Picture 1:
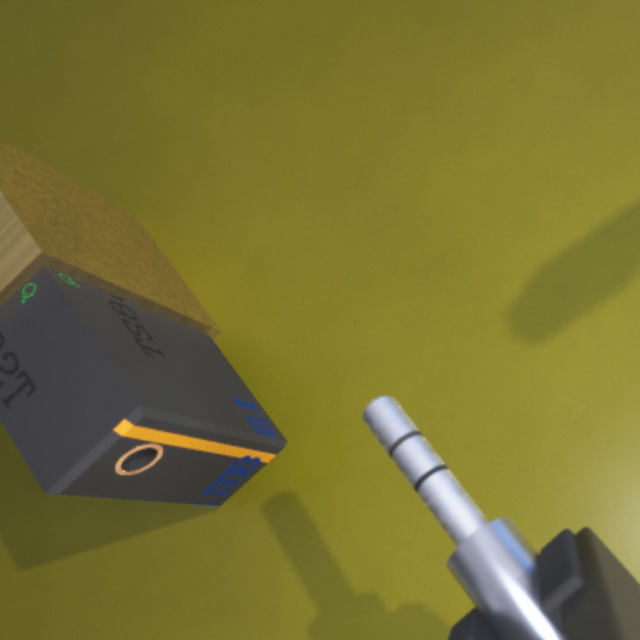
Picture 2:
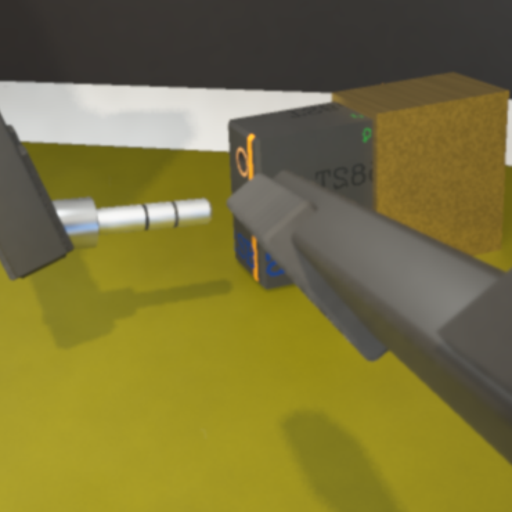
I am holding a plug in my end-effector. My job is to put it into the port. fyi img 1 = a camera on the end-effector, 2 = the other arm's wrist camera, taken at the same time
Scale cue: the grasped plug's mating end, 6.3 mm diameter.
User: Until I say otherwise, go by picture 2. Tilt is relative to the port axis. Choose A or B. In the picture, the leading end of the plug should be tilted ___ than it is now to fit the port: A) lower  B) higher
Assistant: B

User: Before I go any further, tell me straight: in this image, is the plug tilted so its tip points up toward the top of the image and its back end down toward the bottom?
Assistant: No

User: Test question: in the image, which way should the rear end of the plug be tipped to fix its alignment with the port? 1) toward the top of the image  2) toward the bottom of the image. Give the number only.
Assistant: 2

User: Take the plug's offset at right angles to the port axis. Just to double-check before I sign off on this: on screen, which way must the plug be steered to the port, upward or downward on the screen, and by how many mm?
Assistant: Upward, 11.5 mm

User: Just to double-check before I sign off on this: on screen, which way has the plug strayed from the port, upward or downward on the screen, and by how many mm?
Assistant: Downward, 11.5 mm

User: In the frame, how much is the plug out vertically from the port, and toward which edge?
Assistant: 11.5 mm, toward the bottom edge

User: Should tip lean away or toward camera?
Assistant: toward

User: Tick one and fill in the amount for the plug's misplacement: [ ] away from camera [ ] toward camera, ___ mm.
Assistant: Toward camera, 41.6 mm

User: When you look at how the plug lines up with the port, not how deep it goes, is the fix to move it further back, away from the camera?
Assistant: Yes

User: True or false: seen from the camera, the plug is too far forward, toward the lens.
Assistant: True
